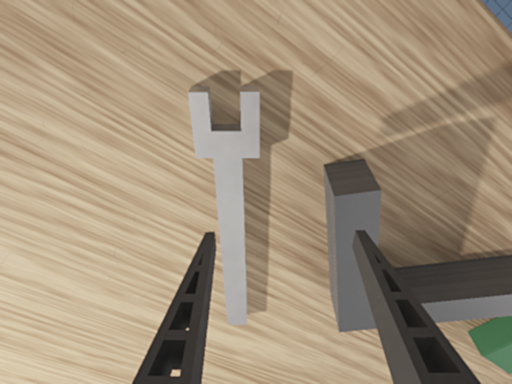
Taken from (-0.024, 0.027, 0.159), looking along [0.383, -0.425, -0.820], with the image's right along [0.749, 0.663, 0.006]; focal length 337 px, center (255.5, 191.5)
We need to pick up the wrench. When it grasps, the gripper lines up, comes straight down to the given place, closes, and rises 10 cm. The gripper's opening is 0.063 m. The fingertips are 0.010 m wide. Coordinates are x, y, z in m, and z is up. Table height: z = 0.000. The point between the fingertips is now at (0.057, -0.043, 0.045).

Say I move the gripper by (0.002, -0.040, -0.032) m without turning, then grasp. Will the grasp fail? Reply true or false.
true
